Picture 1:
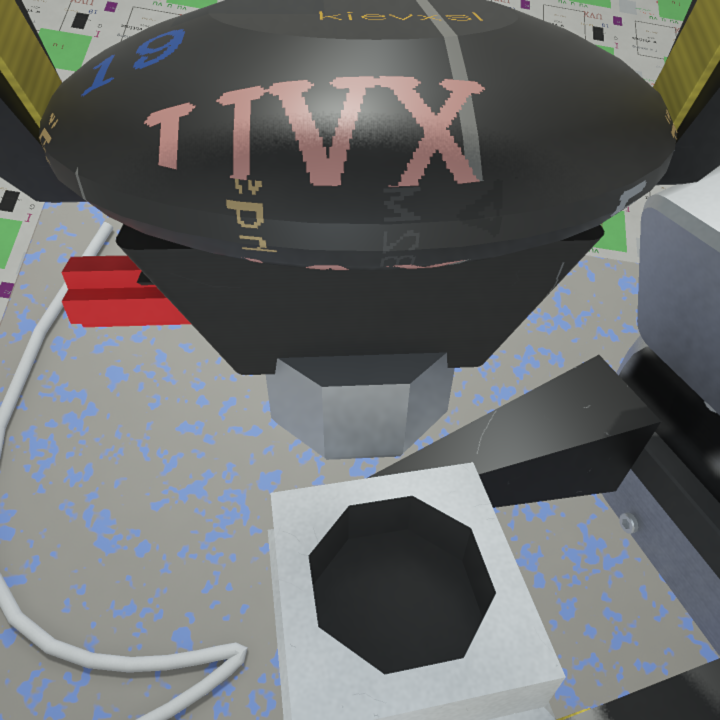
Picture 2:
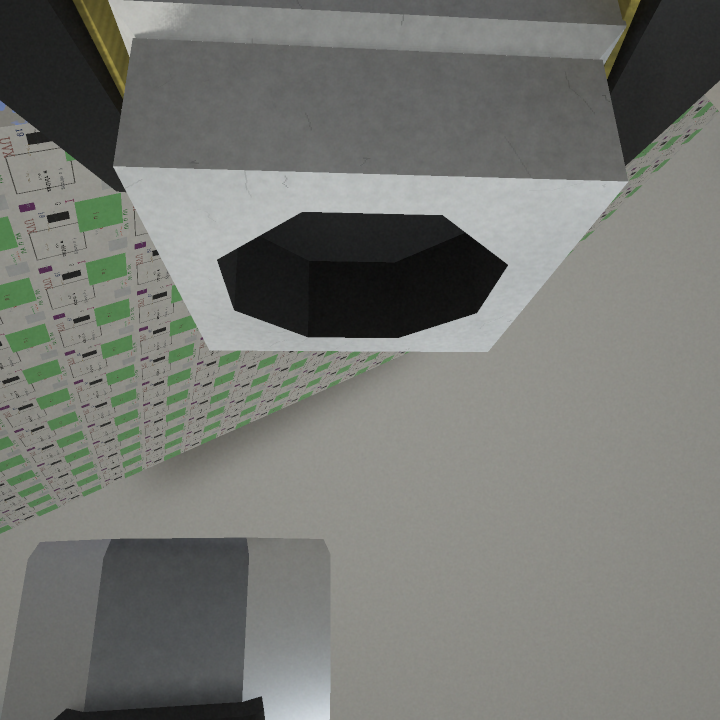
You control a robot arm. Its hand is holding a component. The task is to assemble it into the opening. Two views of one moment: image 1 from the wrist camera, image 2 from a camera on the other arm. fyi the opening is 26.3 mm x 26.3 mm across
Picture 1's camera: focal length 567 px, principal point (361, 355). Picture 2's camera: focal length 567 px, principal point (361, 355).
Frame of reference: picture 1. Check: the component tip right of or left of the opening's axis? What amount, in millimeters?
left, 8.1 mm
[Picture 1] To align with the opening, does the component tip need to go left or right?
right
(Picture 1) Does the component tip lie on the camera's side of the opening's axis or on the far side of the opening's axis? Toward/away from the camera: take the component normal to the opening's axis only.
far side
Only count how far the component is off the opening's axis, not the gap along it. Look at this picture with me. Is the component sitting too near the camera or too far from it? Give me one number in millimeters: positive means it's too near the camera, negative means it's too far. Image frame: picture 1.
-13.6 mm
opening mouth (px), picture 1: (400, 573)
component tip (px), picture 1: (357, 395)
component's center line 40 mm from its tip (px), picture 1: (363, 96)
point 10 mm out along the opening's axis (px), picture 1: (405, 537)
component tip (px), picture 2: (192, 541)
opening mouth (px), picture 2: (361, 289)
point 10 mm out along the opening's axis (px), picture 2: (363, 386)
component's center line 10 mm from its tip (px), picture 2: (182, 667)
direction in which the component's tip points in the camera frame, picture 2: [-0.01, -0.94, 0.33]
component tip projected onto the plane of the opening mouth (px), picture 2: (210, 304)
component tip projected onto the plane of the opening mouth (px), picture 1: (355, 493)
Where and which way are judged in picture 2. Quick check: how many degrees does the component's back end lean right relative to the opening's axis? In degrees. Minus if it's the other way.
-0.2
